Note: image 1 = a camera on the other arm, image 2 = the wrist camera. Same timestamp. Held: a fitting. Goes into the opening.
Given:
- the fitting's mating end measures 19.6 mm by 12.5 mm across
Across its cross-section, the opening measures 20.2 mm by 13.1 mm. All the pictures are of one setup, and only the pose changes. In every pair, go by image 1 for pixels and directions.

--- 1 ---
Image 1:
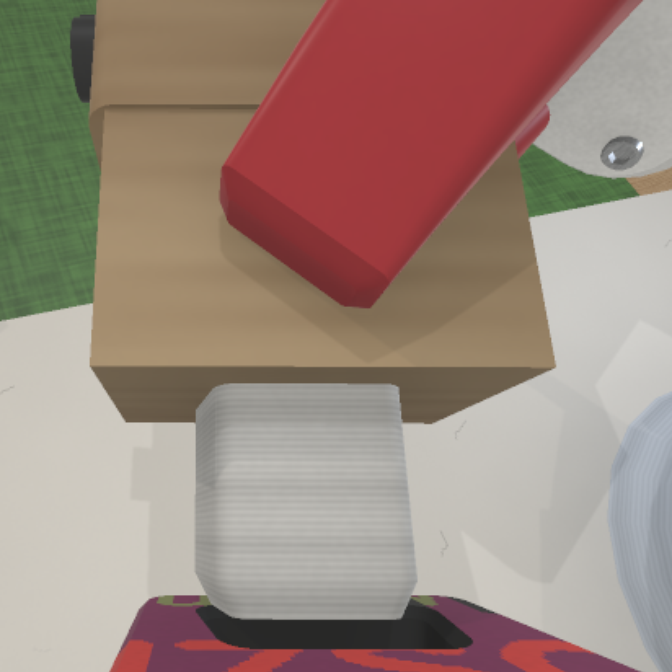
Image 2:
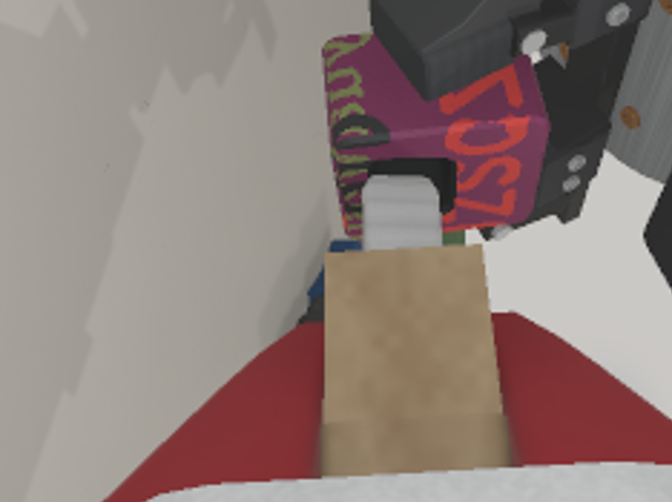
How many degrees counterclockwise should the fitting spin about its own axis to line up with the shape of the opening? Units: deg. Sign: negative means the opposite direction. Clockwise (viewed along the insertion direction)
0
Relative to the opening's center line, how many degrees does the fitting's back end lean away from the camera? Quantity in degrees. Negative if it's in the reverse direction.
4
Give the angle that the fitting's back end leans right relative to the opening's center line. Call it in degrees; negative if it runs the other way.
-1
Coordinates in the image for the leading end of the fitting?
(306, 610)

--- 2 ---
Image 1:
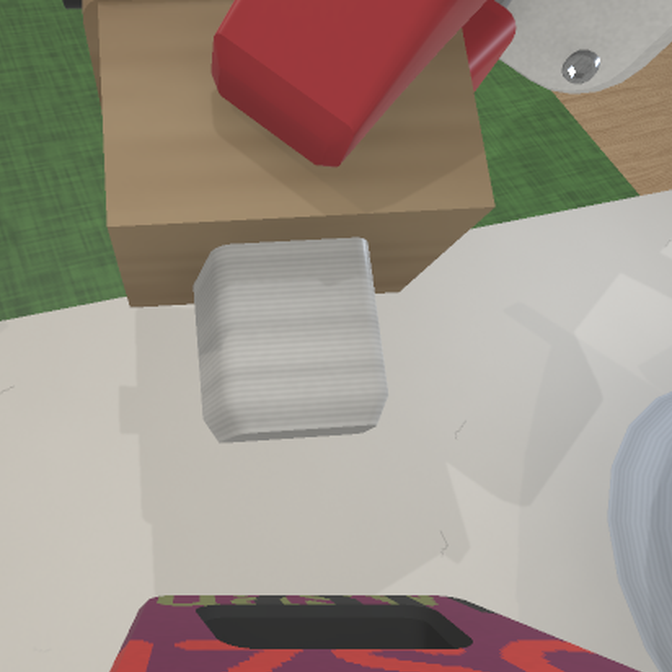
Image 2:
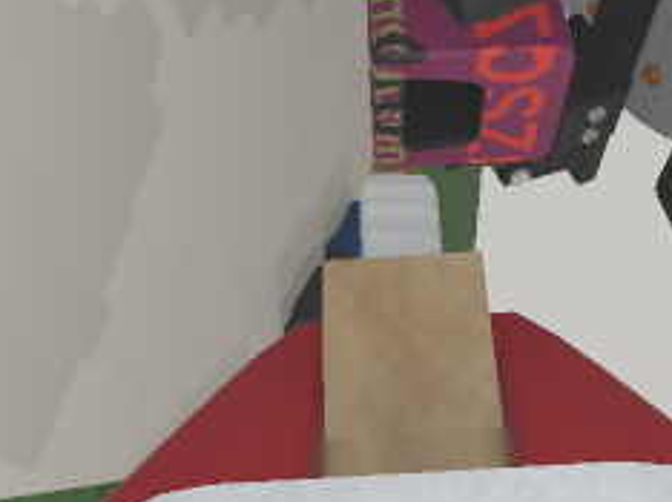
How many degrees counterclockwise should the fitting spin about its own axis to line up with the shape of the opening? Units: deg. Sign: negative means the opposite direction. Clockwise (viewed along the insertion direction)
-2
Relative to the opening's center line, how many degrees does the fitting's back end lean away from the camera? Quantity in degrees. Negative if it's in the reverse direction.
-1
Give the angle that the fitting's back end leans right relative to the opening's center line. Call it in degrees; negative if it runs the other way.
-4
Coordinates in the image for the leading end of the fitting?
(299, 434)

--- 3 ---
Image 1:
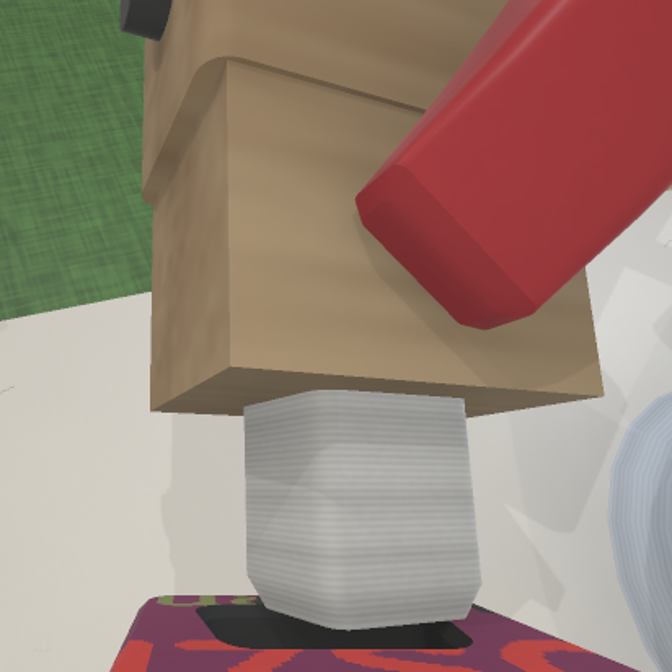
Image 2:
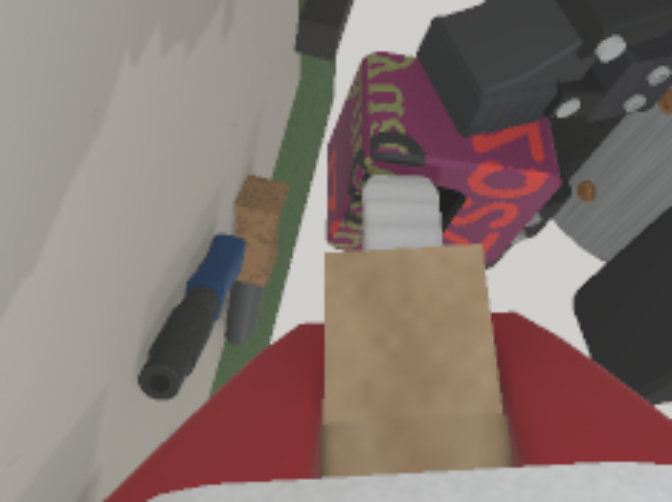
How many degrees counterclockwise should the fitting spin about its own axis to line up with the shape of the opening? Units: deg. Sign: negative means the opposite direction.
-19
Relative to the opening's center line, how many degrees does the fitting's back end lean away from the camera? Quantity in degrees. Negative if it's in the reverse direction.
0
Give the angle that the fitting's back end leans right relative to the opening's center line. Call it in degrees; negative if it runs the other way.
0
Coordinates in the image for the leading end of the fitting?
(369, 610)
